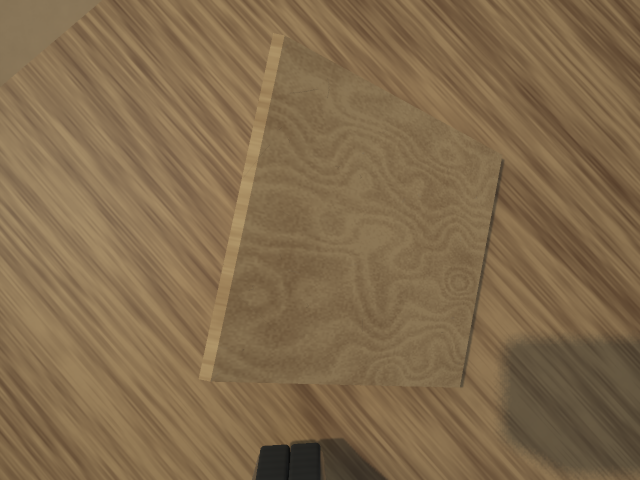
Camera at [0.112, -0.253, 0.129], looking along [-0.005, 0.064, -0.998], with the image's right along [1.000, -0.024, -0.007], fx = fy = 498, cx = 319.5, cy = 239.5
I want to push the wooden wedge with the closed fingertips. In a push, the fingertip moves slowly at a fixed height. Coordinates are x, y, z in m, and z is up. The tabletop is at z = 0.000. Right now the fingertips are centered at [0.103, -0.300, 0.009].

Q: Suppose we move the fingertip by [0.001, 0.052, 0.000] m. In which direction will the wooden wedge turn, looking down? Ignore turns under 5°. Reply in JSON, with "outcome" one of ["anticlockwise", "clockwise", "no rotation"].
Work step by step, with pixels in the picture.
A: The push goes from [292, 472] to [294, 251].
In the picture, it goes mostly up.
The center of mass is at [343, 237].
The push's line passes left of the center of mass.
Pushing up, left of the center of mass, turns it clockwise.
Answer: {"outcome": "clockwise"}
